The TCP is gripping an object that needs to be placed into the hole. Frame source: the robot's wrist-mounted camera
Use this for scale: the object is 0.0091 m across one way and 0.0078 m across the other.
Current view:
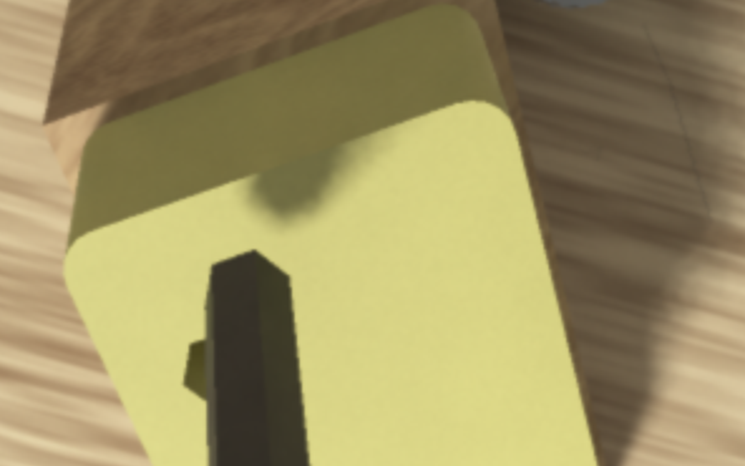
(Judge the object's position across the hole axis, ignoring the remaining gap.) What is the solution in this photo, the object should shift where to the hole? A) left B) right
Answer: A
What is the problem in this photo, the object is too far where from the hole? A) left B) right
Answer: B
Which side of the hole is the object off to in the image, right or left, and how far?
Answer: Right, 2.2 mm
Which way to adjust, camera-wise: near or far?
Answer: Far.
